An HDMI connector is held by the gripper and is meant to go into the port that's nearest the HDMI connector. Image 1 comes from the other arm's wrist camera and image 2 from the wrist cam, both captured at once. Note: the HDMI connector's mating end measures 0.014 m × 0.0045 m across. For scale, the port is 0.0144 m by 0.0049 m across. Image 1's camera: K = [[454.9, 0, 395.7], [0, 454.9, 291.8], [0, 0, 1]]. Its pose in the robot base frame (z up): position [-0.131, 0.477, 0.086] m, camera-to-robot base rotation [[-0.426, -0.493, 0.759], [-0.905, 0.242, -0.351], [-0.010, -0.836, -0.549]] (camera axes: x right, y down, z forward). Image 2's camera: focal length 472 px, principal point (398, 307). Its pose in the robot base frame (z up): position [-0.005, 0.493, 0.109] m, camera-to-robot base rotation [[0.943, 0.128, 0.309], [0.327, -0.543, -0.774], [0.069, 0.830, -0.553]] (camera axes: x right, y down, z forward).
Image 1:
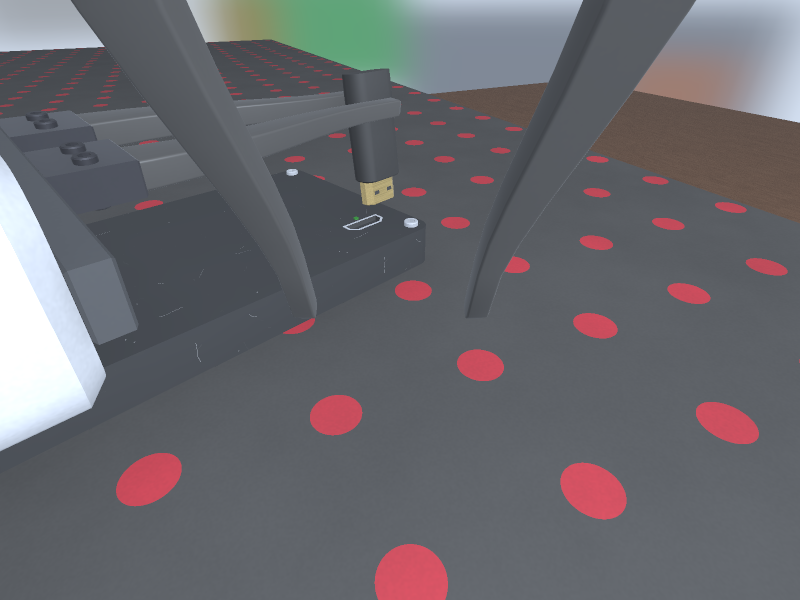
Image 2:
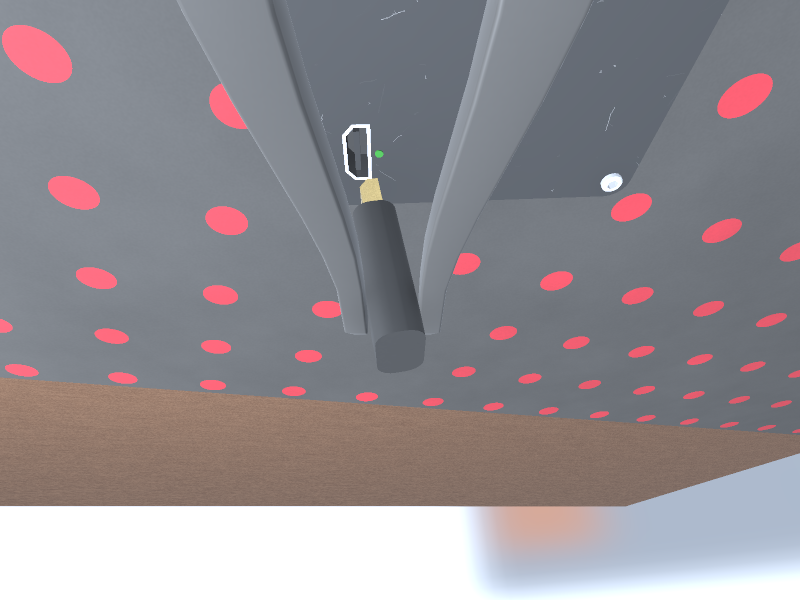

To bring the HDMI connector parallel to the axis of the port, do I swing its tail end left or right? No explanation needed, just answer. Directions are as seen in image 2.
left
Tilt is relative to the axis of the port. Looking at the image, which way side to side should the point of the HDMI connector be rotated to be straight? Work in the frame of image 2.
Right
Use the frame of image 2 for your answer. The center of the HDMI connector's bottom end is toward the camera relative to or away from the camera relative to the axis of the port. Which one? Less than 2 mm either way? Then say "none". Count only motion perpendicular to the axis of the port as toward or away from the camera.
away
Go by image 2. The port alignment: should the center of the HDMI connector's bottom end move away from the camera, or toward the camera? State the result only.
toward
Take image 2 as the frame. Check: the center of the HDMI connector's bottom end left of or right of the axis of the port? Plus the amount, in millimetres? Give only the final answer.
right, 2.6 mm
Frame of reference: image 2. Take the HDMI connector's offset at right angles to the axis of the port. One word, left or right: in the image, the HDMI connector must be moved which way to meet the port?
left
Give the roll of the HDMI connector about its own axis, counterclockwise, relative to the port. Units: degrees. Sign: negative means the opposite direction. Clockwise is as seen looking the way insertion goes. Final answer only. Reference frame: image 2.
1
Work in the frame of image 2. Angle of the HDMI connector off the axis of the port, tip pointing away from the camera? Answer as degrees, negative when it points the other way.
1
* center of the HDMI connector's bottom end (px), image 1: (380, 200)
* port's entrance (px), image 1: (365, 222)
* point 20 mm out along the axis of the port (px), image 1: (362, 170)
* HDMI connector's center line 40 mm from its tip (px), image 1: (367, 86)
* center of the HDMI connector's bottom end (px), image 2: (369, 200)
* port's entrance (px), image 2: (357, 153)
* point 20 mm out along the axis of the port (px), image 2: (359, 213)
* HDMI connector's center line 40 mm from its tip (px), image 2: (396, 333)
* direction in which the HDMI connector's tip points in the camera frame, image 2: [-0.17, -0.81, 0.56]
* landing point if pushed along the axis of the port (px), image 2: (369, 185)
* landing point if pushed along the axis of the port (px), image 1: (380, 213)
